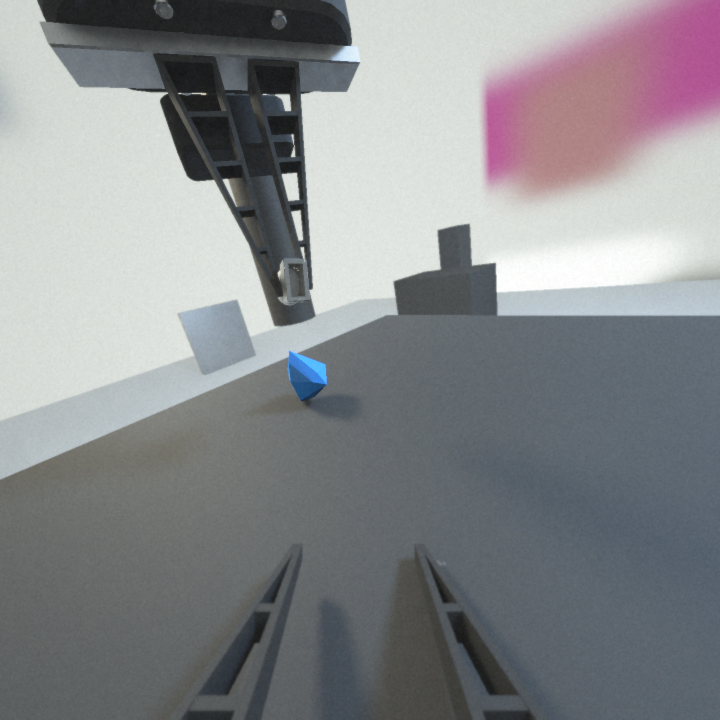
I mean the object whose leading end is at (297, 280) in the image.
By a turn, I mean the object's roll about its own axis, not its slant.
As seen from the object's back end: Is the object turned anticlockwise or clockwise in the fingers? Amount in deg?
11° anticlockwise

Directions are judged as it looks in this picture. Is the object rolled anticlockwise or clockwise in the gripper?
clockwise

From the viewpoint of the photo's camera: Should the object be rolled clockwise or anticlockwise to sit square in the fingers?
anticlockwise

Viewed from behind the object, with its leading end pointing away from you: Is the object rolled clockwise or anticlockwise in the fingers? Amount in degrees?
11° anticlockwise
